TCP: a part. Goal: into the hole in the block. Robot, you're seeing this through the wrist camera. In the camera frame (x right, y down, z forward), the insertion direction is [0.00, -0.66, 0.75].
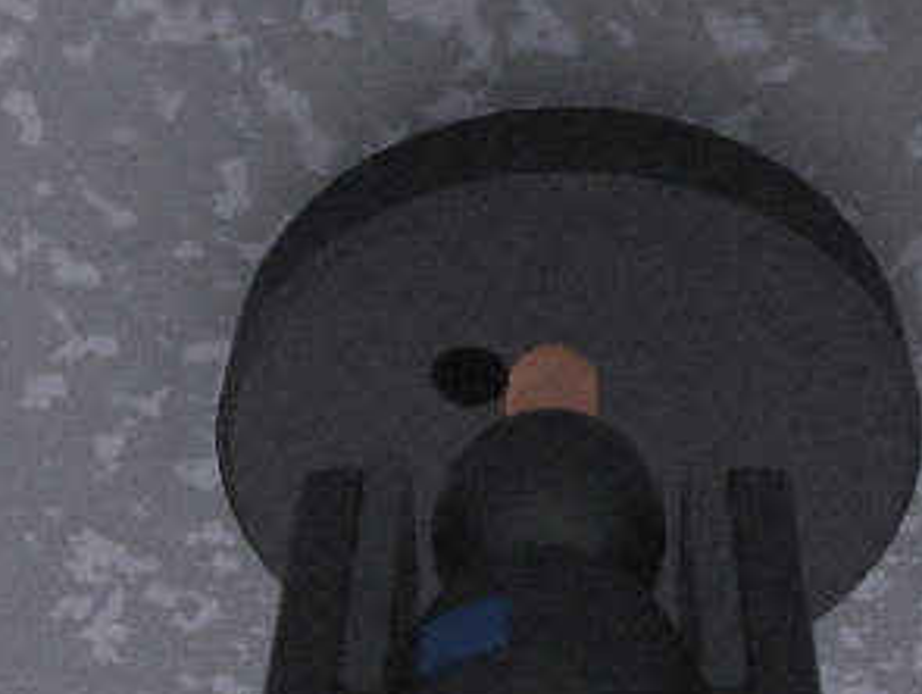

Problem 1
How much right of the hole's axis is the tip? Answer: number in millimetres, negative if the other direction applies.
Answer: 6
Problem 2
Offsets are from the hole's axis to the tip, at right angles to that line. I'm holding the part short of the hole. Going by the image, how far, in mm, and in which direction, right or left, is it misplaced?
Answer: 6 mm, right
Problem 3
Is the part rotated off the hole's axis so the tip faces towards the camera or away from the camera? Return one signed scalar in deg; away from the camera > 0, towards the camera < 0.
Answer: 4
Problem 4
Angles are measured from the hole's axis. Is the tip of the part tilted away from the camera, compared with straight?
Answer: Yes
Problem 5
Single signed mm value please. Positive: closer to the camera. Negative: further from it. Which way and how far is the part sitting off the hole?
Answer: 13
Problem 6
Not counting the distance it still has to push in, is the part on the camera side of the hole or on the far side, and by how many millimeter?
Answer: On the camera side, 13 mm.
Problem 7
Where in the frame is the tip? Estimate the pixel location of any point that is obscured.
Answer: (553, 367)
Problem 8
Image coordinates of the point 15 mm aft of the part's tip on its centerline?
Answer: (549, 510)
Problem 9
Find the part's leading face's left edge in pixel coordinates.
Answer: (524, 366)
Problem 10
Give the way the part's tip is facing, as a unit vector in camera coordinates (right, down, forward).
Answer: [0.01, -0.61, 0.80]
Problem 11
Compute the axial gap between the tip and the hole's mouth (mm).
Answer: 14
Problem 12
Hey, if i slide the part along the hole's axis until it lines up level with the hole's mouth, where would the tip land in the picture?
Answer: (555, 244)
